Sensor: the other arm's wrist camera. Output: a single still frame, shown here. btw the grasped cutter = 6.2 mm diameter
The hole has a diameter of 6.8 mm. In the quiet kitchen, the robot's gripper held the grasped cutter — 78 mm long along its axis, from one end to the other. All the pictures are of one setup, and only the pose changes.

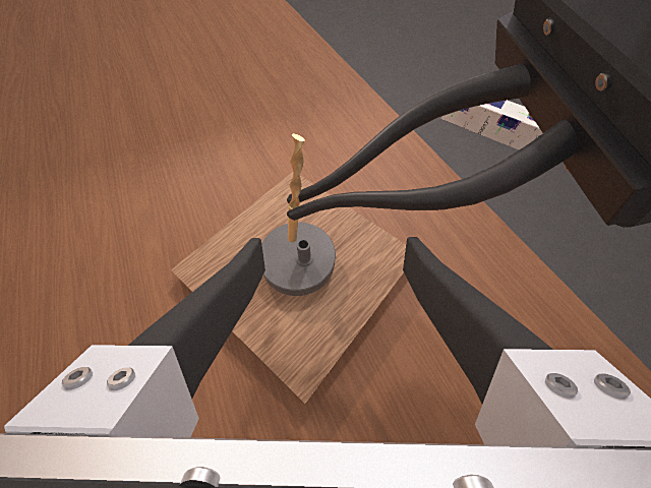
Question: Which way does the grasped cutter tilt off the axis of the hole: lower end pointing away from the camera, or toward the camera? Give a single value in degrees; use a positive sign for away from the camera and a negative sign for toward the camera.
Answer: -0.7
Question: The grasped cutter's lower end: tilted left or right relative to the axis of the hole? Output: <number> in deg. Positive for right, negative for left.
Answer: -6.6
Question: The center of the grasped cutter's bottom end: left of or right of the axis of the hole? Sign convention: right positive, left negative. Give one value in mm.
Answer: -7.2
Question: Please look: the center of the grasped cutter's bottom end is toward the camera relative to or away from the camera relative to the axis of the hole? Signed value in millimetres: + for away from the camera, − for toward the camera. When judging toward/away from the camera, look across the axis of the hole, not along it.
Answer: -0.1
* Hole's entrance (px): (303, 244)
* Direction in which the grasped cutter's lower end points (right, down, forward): [-0.13, 0.50, 0.86]

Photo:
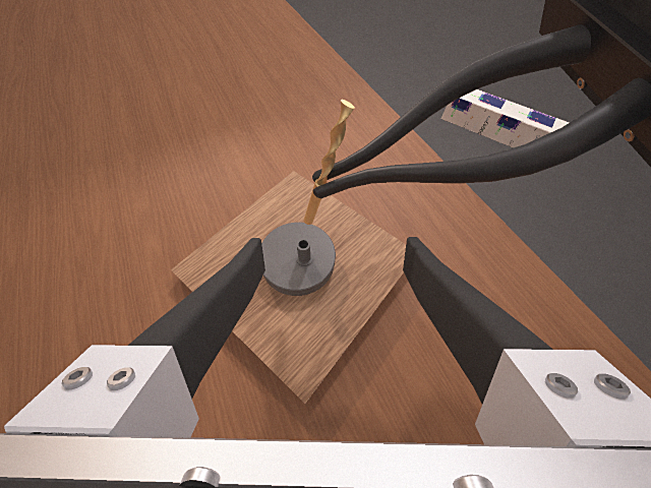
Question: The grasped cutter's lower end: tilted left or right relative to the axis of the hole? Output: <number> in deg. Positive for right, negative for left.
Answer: -12.5
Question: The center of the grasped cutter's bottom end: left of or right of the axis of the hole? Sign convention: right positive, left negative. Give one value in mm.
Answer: +4.2
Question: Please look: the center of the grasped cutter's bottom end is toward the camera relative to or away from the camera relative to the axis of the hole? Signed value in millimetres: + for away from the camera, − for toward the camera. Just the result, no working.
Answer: +3.0
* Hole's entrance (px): (303, 244)
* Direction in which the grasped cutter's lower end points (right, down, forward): [-0.24, 0.47, 0.85]

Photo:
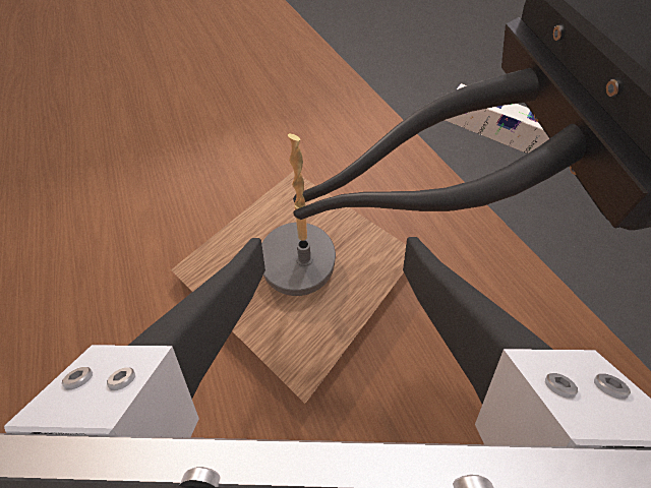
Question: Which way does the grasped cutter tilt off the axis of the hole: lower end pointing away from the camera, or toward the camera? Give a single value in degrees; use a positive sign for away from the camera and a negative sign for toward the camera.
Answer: 0.0
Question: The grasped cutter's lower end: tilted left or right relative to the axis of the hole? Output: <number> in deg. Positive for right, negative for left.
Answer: 0.0
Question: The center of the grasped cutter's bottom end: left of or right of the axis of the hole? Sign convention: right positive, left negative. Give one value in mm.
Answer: 0.0
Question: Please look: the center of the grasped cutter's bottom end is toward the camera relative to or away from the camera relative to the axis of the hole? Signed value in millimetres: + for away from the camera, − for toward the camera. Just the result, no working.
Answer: 0.0
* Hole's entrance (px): (303, 244)
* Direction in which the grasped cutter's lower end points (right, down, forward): [-0.02, 0.48, 0.88]

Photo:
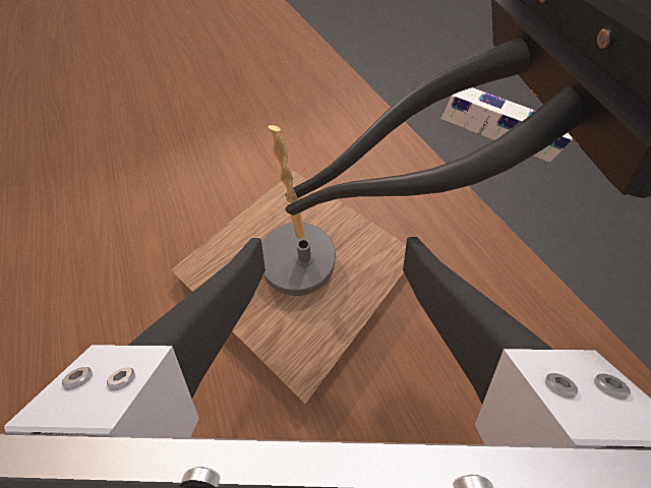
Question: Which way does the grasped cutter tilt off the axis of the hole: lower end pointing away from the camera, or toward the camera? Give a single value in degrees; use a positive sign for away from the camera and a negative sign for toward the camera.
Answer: -2.8
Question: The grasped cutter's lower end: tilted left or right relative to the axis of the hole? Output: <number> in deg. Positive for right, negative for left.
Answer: +4.6
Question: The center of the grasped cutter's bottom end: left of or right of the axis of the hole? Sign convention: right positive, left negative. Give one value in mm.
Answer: -1.4
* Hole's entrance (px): (303, 244)
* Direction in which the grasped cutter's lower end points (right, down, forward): [0.06, 0.51, 0.86]
